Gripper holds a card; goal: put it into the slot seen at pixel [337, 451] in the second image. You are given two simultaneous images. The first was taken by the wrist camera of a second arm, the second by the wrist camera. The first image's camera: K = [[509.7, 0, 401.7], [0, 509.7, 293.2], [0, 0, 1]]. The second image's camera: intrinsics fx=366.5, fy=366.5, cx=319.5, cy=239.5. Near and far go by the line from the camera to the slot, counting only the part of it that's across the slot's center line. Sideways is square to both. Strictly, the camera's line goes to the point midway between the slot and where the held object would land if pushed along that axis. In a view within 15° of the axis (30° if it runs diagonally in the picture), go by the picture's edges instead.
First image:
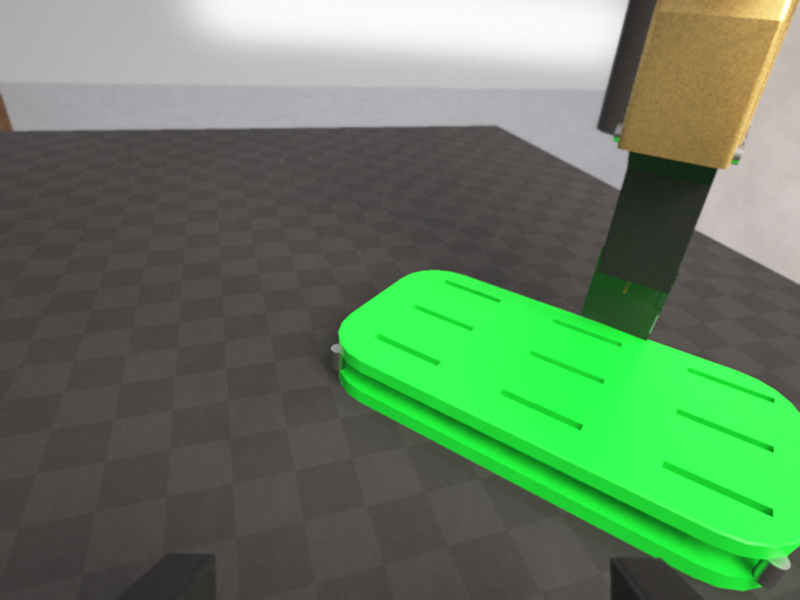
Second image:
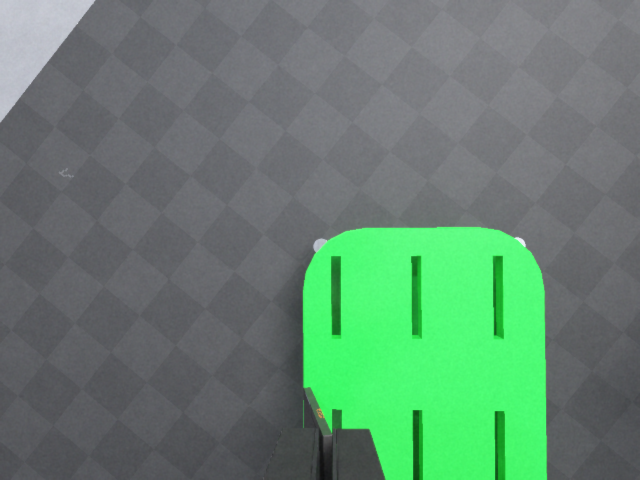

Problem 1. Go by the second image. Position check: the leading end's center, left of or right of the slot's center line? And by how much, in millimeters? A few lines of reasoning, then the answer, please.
Leading end at (307, 428), slot at (337, 451)
Gap along the axis ≈ 1.0 mm
Pushed straight in, it lands at (307, 426)
Its miss has a component of 30.6 px left
Scale that way ≈ 3.33 px/mm
Offset = 30.6 / 3.33 = 9.2 mm
Answer: 9.2 mm left
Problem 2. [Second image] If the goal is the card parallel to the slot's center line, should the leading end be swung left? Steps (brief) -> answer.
Leading end at (307, 428)
20 mm back along its center line: (318, 463)
If it were straight, that would be at (301, 469)
The difference has a component of 16.8 px right
At about 4.1 px/mm, that's 16.8 / 4.1 = 4.1 mm
Its back end leans asin(4.1 / 20) = 12° that way, so its leading end points left
Answer: no
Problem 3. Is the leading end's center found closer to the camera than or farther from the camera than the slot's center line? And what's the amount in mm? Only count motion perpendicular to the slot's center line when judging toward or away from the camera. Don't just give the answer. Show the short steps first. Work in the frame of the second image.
The second image: leading end at (307, 428), slot at (337, 451)
The first image: leading end at (613, 326), slot at (586, 332)
Let g be the gap along the axis, d the offset away from the second image's camera, and s the offset to the right in the second image
s ≈ -9.2 mm
In the second image it looks -5.9 mm out along the axis: 0.49 g + 0.87 d + 0.06 s = -5.9
In the first image it looks 4.9 mm out along the axis: 0.85 g + 0.1 d - 0.51 s = 4.9
Solving: g = 1.0 mm, d = -6.7 mm
Answer: 6.7 mm closer
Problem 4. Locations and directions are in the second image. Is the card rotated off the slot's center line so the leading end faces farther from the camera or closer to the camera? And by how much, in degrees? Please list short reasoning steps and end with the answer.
If it were straight, the card would be seen about 27° from end-on
It's seen about 24° from end-on
Its back end leans 27 - 24 = 3° closer to the camera, so its leading end points farther from the camera
Answer: 3 degrees farther
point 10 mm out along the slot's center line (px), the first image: (593, 309)
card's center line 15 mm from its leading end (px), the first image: (625, 296)
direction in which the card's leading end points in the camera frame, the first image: [0.00, 0.73, 0.68]
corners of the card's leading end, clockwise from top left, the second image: (303, 387), (310, 386), (311, 469), (304, 470)
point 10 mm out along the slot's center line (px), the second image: (337, 471)
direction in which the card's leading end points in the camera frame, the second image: [-0.18, 0.07, 0.98]
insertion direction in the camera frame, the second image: [0.03, 0.01, 1.00]
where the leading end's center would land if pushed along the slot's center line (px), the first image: (612, 328)
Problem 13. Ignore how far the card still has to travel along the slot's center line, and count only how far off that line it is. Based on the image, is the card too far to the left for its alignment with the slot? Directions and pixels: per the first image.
No
